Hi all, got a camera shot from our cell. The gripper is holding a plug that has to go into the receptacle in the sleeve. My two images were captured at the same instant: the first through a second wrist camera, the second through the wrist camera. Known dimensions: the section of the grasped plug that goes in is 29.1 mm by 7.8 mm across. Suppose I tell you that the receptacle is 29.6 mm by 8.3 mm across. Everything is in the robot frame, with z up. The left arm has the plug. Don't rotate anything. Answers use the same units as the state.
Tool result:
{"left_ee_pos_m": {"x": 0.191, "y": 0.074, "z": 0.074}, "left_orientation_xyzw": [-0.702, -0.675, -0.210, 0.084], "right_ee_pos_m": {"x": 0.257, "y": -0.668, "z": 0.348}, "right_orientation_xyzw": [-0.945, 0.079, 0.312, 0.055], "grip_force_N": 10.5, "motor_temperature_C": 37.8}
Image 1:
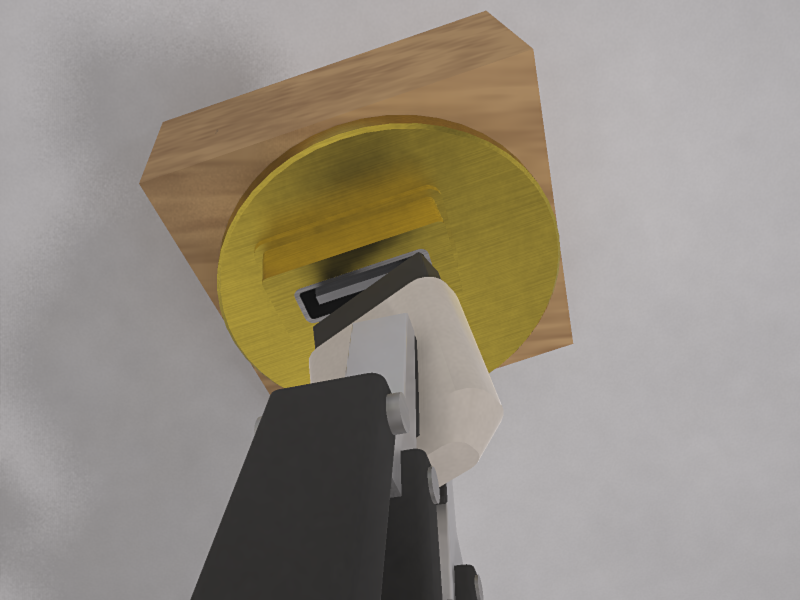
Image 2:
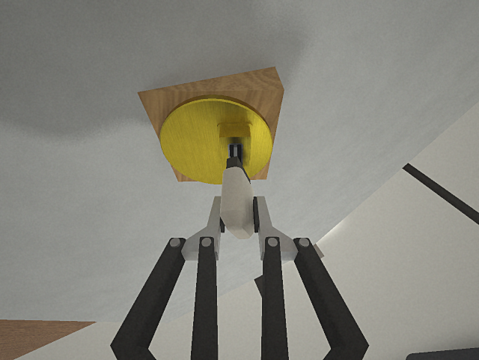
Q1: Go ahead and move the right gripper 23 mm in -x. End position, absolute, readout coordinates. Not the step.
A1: {"x": 0.234, "y": -0.668, "z": 0.348}
